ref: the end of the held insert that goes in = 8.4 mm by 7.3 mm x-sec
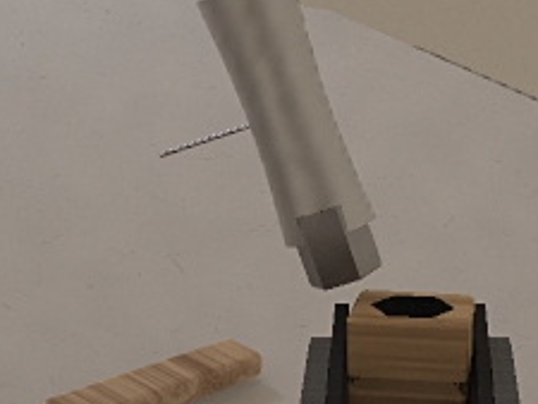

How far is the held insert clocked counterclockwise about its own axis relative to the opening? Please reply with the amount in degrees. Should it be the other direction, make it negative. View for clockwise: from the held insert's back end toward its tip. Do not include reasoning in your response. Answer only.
1

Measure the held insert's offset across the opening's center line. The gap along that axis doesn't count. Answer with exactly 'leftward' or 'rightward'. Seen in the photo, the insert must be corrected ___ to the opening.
rightward

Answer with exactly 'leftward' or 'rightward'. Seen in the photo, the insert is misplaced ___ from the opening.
leftward

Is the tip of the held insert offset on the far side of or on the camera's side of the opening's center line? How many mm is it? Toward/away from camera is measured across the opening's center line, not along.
far side, 3 mm

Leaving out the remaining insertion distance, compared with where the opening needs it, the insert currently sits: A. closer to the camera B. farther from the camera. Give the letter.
B
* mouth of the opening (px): [412, 306]
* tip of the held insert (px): [346, 276]
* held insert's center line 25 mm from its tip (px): [267, 53]
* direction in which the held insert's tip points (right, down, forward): [0.31, 0.90, 0.31]
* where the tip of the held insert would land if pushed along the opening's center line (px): [346, 295]
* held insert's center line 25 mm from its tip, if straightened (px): [348, 41]
